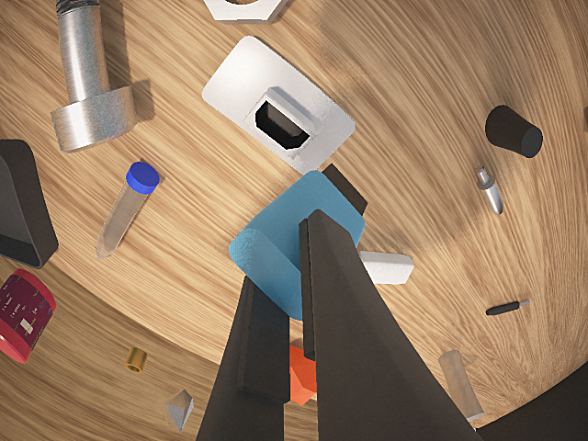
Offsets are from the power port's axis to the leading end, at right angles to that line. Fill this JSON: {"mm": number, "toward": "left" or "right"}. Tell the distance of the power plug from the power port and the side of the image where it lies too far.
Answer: {"mm": 17.8, "toward": "right"}

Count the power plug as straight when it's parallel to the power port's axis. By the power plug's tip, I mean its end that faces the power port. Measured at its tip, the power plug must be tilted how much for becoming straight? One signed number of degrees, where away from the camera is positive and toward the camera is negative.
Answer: -10°

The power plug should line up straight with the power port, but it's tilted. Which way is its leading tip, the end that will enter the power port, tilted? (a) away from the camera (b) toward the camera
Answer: a

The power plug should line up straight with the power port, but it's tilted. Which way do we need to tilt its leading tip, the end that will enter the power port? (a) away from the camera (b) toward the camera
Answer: b

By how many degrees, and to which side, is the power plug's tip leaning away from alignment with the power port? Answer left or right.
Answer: 22 degrees, right

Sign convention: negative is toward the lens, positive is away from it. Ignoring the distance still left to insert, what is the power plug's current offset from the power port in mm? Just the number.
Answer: 25.0

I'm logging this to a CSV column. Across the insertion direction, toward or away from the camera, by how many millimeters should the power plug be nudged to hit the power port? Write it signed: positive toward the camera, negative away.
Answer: 25.0
